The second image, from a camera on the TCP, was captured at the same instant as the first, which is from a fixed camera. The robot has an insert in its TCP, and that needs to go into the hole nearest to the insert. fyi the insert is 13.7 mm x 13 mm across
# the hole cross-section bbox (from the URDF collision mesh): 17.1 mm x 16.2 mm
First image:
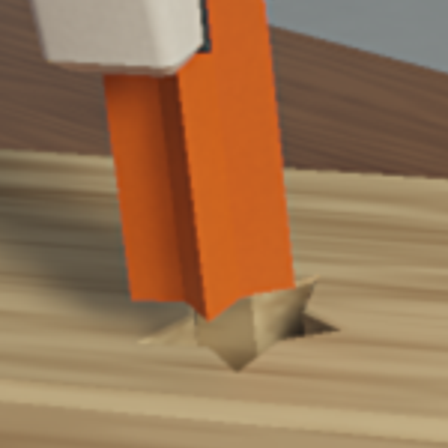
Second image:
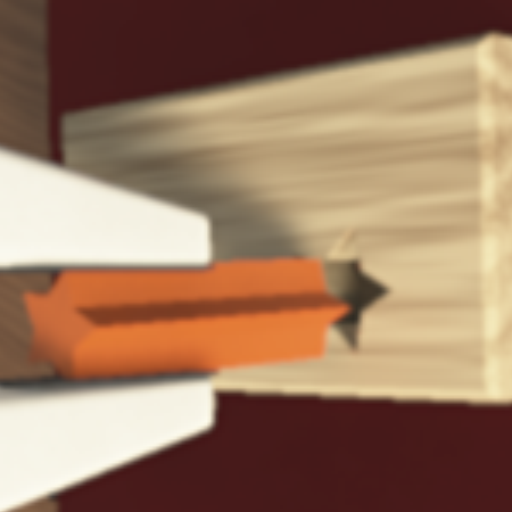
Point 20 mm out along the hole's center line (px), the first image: (225, 106)
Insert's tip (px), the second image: (308, 308)
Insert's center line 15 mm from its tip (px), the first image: (197, 121)
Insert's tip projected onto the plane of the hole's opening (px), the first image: (221, 331)
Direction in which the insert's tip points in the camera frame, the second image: [0.73, -0.05, 0.68]
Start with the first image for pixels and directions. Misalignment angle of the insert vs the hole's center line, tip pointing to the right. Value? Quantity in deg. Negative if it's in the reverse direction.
0.8
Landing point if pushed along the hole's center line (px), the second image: (330, 307)
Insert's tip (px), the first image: (216, 281)
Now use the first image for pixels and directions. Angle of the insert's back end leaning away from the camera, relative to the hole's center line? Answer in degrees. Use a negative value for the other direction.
-1.6
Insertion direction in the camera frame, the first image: [0.03, 0.95, 0.31]
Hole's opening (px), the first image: (246, 320)
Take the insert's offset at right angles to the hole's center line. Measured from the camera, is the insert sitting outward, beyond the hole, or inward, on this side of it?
Inward
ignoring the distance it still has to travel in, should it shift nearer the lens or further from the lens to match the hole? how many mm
further from the lens, 1.4 mm
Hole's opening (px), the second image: (337, 291)
